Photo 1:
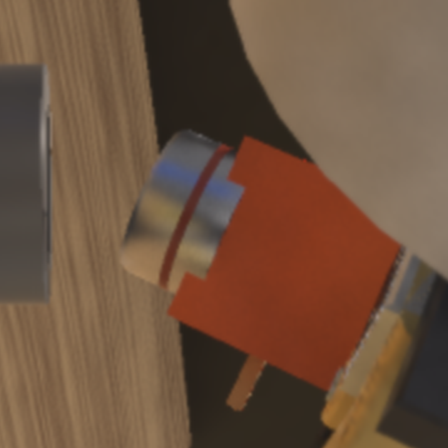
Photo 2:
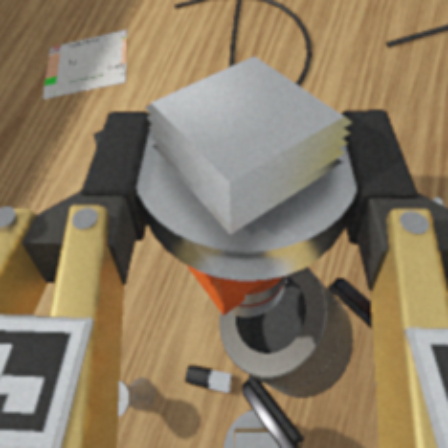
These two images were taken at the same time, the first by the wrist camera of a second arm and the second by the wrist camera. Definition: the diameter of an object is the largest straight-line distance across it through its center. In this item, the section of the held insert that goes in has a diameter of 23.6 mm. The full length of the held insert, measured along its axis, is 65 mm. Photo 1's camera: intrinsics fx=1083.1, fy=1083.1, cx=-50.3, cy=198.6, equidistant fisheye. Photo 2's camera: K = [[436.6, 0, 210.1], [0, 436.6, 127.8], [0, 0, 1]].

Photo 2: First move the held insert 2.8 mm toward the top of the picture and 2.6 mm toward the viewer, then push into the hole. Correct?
Not yet. That move goes the wrong way. Tilt the held insert's rear end 21.8° toward the bottom of the picture and 18.6° away from the viewer, pivoting on its leading end. Move the held insert 2.8 mm toward the bottom of the picture and 2.6 mm toward the viewer. Then guide it straight in.
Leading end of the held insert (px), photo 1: (153, 198)
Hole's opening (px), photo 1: (48, 183)
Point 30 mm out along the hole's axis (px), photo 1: (245, 181)
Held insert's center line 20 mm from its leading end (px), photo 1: (271, 252)
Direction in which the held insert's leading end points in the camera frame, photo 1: [-0.85, -0.40, 0.35]
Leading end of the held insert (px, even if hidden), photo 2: (244, 278)
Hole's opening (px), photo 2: (269, 311)
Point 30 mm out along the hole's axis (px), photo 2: (219, 271)
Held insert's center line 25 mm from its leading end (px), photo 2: (244, 228)
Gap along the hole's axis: 16.0 mm
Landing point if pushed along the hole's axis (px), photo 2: (268, 299)
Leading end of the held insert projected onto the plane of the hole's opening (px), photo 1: (49, 199)
